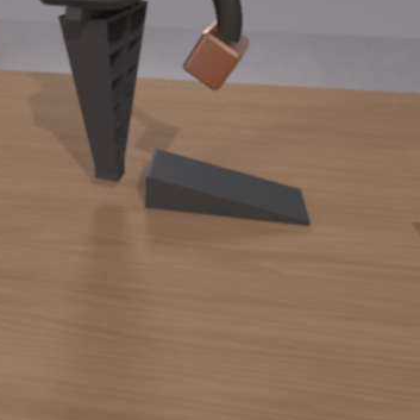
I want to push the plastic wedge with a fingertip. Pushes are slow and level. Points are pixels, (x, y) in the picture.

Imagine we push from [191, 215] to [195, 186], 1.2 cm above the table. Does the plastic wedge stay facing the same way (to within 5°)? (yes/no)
no

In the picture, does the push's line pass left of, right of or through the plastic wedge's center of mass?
Left of it
